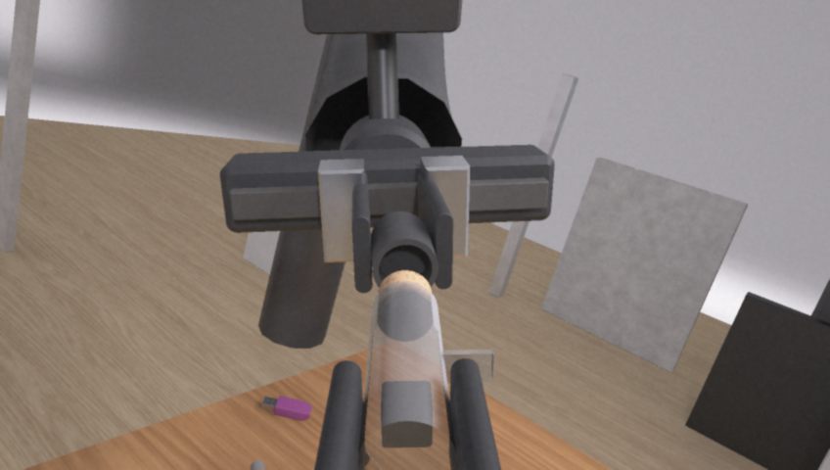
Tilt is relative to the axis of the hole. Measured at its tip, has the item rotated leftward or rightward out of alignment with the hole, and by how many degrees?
Rightward, 4°
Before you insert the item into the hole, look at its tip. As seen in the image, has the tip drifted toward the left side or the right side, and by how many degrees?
The right side, 4 degrees
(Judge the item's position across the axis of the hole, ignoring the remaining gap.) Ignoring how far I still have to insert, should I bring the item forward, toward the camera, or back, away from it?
I should bring it forward.
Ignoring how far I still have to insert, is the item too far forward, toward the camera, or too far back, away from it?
It's too far back.
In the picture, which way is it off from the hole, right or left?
left
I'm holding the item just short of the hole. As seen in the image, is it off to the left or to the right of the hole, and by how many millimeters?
To the left, 1 mm
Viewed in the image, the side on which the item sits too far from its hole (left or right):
Left
